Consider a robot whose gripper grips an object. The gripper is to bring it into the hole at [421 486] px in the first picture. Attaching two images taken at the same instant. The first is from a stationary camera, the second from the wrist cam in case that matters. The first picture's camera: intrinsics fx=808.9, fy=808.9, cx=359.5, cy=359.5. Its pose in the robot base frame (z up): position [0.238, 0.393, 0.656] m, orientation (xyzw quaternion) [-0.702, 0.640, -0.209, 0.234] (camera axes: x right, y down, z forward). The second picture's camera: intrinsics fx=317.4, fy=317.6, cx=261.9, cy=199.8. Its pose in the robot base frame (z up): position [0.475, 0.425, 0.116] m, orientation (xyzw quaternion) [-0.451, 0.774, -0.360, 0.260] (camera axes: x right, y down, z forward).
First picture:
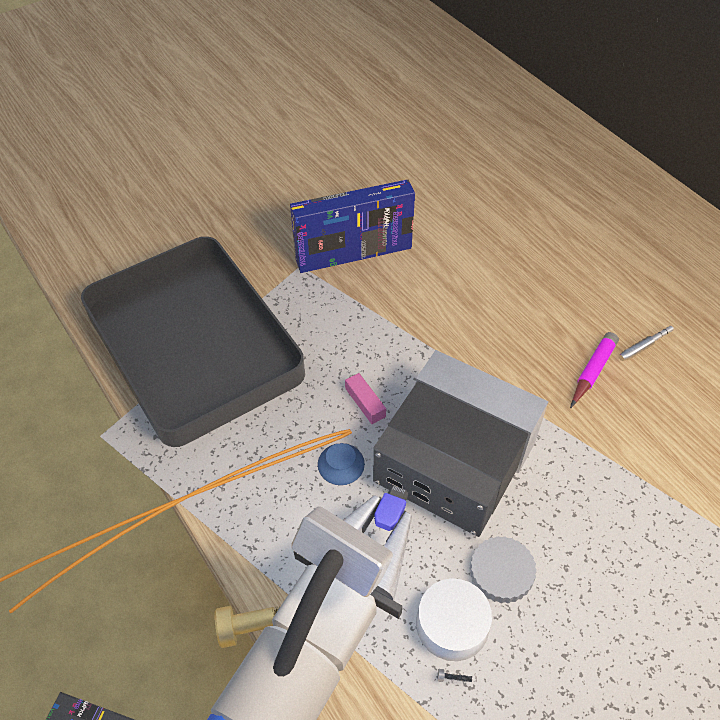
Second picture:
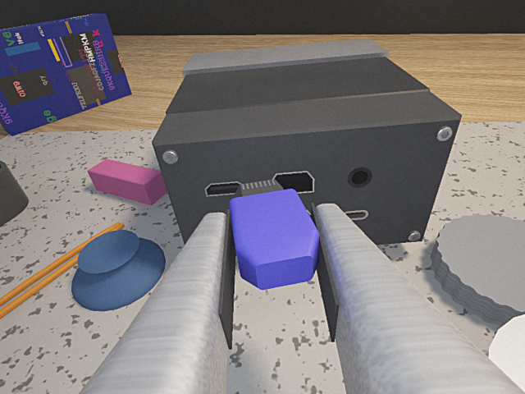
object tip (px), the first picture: (399, 490)
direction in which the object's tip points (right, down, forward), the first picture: [0.38, -0.67, 0.64]
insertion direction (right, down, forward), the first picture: [0.51, -0.69, 0.51]
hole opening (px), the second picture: (292, 183)
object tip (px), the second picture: (258, 193)
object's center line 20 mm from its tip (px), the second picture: (270, 229)
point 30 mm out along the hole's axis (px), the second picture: (302, 239)
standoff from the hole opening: 17.3 mm
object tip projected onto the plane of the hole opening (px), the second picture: (257, 165)
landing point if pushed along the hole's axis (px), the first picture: (409, 474)
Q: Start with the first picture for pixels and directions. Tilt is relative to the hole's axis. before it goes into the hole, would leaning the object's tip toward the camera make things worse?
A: no
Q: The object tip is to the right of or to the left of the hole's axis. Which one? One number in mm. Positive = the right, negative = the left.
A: -13.9
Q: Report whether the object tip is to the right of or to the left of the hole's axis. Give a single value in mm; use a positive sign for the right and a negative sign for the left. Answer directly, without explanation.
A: -13.9
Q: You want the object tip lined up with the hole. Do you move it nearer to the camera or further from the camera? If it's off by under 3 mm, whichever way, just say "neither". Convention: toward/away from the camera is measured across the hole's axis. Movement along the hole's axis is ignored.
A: further
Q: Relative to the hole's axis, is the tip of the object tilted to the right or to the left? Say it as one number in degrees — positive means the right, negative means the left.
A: -7
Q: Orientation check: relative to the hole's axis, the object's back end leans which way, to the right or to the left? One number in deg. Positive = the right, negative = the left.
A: 7
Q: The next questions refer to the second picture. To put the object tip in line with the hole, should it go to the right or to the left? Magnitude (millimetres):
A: 11.8 mm right
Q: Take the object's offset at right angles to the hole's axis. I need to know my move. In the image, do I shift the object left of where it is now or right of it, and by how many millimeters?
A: Right of it, 11.8 mm
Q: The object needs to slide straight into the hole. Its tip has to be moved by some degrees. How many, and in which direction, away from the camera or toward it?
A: 7 degrees, toward the camera.
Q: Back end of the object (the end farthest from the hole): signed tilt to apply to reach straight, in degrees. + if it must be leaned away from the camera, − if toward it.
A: 7°
